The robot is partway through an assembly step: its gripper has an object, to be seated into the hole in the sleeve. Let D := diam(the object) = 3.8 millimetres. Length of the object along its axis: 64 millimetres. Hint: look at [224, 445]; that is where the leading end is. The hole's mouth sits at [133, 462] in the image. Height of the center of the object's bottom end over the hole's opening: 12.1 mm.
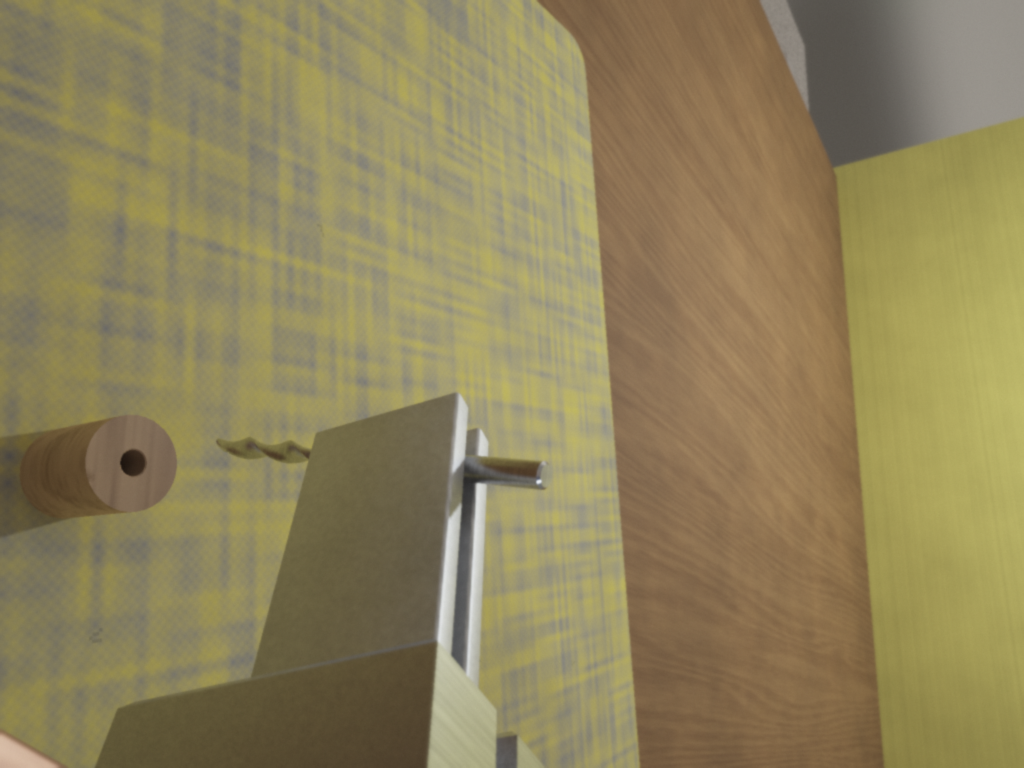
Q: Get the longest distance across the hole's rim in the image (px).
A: 27 px
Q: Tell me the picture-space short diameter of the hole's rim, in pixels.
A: 25 px
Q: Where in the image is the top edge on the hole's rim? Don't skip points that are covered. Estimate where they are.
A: [131, 449]
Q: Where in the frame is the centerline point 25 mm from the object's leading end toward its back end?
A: [330, 455]
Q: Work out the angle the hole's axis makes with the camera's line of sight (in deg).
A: 32 deg
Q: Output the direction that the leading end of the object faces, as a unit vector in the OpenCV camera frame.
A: [-0.85, -0.02, 0.52]
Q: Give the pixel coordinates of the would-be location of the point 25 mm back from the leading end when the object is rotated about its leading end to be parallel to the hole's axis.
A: [327, 429]
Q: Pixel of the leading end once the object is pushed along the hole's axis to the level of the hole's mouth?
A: [180, 452]
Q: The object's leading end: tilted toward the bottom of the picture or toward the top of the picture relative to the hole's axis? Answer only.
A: Up
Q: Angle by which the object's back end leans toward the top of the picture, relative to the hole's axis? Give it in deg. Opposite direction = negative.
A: -9
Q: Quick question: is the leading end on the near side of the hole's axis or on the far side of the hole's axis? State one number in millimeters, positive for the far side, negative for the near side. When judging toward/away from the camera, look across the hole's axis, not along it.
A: 9
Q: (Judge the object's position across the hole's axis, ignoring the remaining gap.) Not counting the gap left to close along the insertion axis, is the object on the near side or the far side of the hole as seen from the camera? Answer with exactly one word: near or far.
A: far
